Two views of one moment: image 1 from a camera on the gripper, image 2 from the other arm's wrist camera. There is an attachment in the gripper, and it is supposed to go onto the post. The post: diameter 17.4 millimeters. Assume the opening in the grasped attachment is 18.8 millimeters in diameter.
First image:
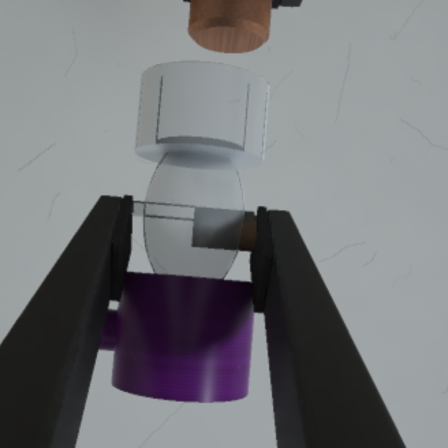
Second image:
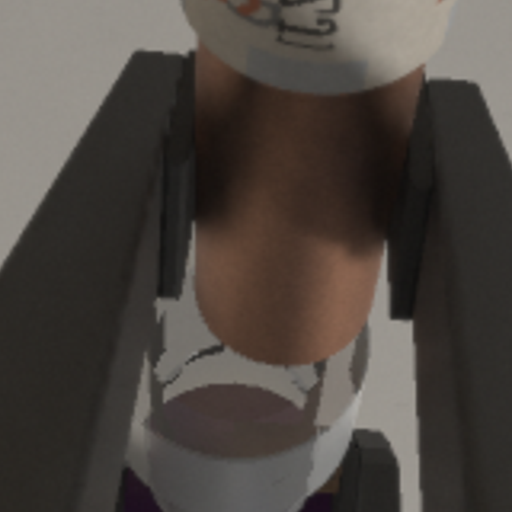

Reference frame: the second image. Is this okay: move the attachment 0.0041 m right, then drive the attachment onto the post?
Yes. It's already straight, so go ahead.
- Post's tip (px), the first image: (227, 40)
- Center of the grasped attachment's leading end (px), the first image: (205, 83)
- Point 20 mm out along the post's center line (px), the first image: (220, 133)
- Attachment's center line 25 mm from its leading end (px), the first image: (195, 200)
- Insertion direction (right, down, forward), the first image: [0.08, -1.00, 0.05]
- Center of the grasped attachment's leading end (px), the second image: (238, 335)
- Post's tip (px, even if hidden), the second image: (283, 291)
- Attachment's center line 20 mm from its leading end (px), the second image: (233, 416)
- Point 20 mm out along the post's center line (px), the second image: (273, 381)
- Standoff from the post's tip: 0.0096 m
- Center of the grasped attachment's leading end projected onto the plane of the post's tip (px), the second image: (241, 290)
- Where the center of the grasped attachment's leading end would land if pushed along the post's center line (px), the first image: (208, 38)
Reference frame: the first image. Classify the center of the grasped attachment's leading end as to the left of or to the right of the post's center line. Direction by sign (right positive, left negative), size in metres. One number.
-0.0041
